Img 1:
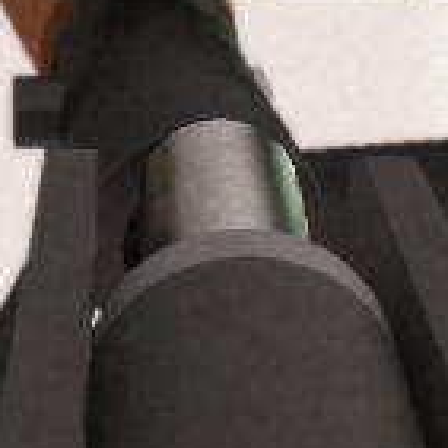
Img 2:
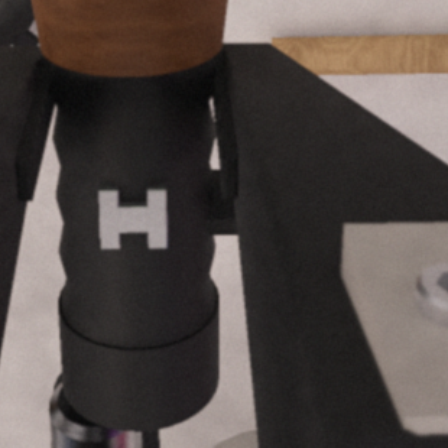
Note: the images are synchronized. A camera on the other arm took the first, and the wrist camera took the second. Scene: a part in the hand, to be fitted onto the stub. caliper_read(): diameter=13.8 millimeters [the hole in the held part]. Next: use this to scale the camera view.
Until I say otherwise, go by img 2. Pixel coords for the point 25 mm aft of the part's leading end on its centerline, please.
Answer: (136, 216)
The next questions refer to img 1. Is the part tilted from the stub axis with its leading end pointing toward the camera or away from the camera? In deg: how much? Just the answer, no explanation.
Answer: 1.4 degrees away
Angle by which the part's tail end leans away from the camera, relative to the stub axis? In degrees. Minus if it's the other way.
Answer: -1.4
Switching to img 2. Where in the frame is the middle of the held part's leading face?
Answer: (141, 376)
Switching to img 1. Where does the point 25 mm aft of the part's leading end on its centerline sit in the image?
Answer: (167, 136)
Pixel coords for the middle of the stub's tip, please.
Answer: (218, 188)
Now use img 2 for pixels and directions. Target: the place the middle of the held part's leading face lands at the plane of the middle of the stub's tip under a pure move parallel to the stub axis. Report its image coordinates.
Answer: (141, 393)
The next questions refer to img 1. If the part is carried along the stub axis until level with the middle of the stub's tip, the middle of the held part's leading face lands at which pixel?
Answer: (206, 260)
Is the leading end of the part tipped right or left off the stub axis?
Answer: Right
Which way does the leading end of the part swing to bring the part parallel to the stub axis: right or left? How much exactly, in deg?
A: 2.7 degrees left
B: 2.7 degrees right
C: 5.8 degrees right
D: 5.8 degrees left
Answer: D
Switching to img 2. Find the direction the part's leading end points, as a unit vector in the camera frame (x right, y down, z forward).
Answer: [0.01, 0.94, 0.34]
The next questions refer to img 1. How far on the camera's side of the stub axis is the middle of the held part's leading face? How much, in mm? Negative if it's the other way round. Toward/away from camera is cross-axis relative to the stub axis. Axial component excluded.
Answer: -6
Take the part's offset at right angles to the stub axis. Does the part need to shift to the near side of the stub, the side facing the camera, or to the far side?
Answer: near
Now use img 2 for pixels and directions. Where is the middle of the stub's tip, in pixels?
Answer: (94, 397)
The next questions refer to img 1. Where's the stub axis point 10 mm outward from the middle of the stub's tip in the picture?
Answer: (212, 144)
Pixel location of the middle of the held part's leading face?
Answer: (204, 245)
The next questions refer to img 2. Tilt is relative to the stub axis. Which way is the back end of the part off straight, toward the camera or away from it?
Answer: Away from the camera, by 6.0°.
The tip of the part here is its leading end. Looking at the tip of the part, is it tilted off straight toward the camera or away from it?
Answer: Toward
